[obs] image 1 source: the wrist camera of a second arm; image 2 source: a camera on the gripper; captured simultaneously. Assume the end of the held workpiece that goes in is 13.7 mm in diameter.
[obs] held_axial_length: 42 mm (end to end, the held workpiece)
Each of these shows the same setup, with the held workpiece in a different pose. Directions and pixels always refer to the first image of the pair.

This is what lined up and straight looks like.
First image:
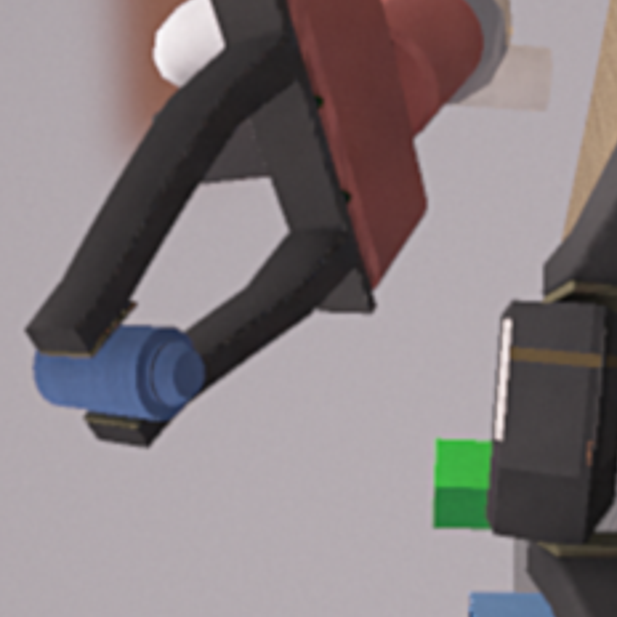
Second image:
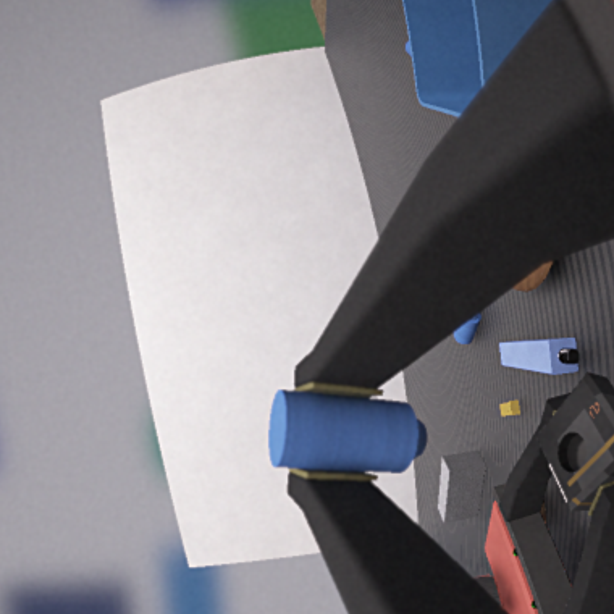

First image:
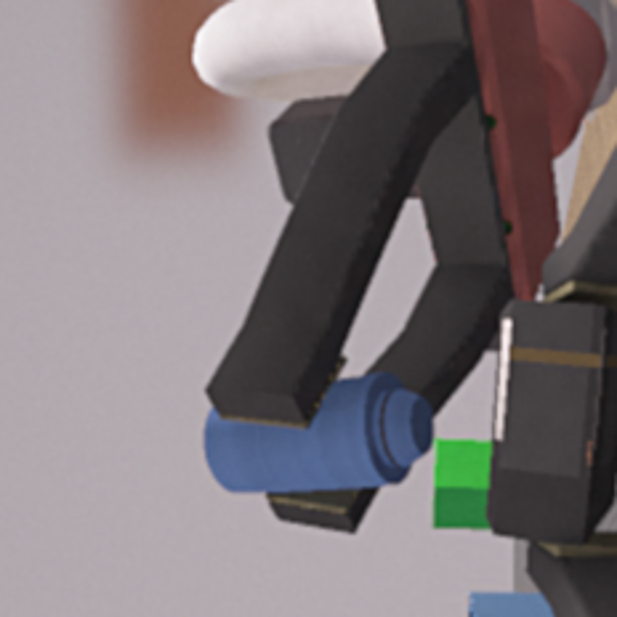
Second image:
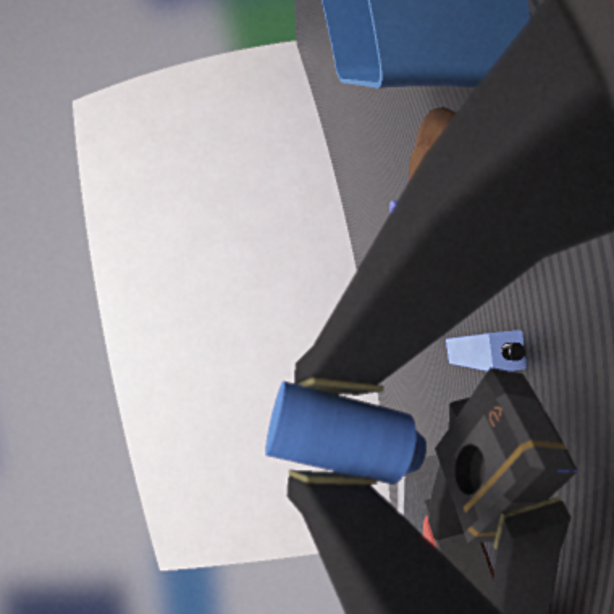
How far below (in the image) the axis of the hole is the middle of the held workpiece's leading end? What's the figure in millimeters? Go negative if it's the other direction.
5
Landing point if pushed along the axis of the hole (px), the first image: (510, 436)

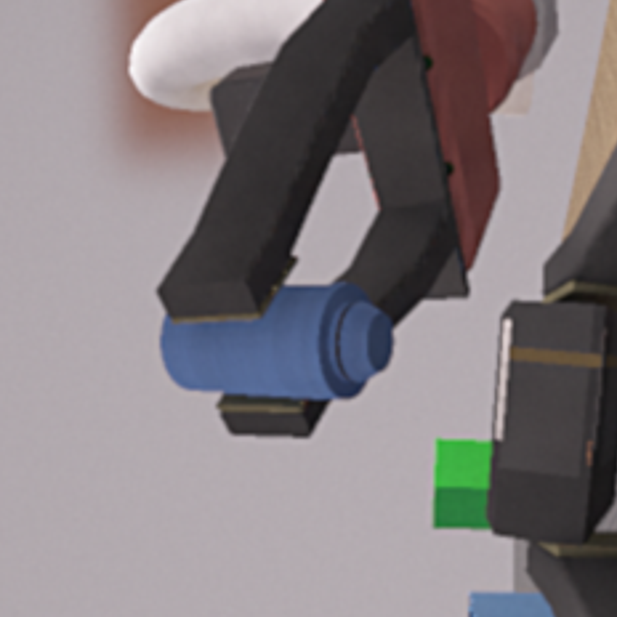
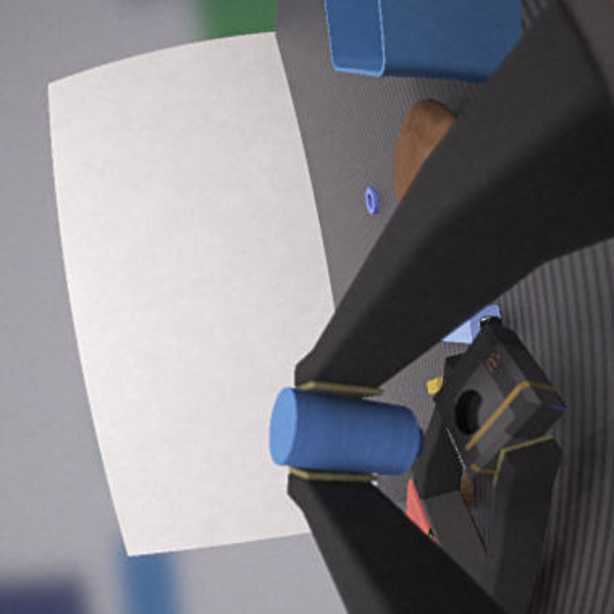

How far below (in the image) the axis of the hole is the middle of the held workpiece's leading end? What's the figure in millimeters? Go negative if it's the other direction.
-8
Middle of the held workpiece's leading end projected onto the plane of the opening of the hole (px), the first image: (506, 352)
